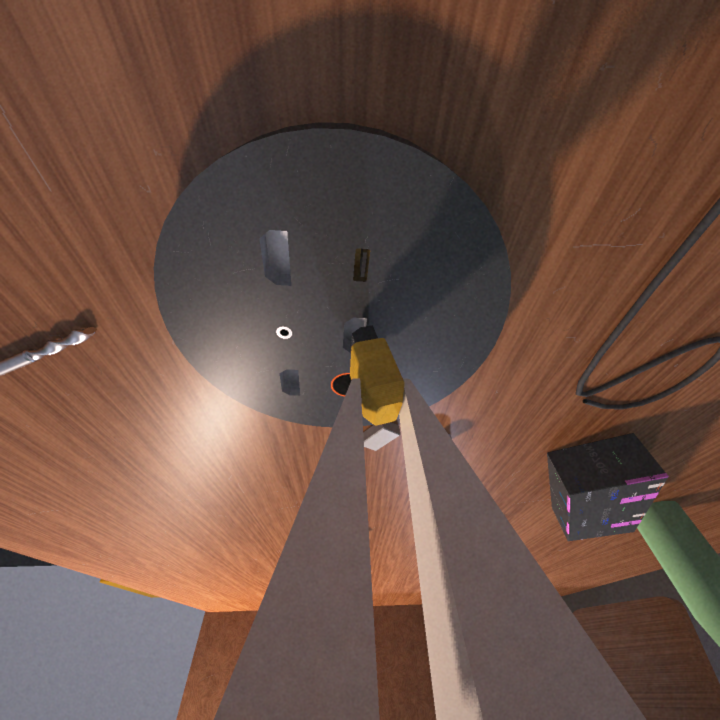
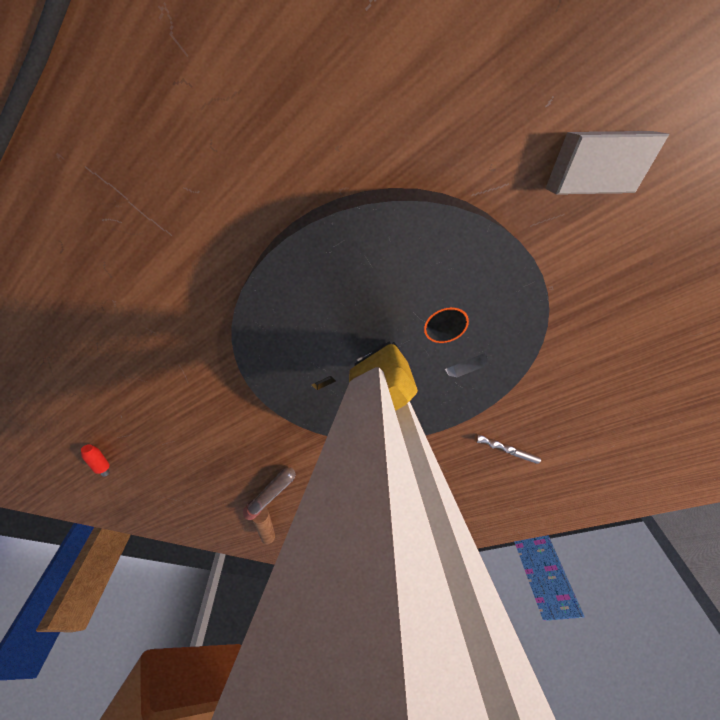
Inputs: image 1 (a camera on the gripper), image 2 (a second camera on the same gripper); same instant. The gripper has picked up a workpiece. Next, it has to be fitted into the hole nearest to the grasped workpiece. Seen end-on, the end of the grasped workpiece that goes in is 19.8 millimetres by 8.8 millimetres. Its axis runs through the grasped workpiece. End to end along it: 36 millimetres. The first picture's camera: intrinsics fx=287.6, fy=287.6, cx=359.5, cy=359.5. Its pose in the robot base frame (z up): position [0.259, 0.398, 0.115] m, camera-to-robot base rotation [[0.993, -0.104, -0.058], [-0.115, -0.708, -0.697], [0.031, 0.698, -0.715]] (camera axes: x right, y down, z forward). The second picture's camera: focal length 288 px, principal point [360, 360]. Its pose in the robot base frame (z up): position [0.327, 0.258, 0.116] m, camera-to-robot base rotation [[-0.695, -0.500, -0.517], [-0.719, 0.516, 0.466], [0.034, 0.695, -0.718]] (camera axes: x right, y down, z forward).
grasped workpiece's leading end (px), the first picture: [360, 341]
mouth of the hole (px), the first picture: [354, 336]
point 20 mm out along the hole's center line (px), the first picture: [354, 368]
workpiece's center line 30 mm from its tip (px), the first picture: [382, 400]
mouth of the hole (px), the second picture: [379, 357]
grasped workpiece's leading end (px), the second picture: [377, 359]
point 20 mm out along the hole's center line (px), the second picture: [383, 388]
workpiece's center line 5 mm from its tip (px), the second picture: [377, 364]
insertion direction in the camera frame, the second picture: [-0.03, -0.70, 0.72]
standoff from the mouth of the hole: 4 mm
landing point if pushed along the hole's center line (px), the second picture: [376, 353]
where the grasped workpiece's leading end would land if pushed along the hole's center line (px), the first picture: [360, 336]

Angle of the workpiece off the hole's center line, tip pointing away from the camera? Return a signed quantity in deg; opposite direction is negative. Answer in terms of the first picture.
-10

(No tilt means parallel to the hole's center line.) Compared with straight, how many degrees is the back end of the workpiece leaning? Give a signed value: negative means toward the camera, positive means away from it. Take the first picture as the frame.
+10°

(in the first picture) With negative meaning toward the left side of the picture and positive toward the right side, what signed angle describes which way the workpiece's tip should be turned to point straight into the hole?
+14°

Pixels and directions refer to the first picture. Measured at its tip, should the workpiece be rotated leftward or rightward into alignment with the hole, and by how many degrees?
Rightward, 14°

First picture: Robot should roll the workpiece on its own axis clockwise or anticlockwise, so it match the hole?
clockwise

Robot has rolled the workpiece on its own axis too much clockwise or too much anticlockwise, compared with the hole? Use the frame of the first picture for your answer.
anticlockwise
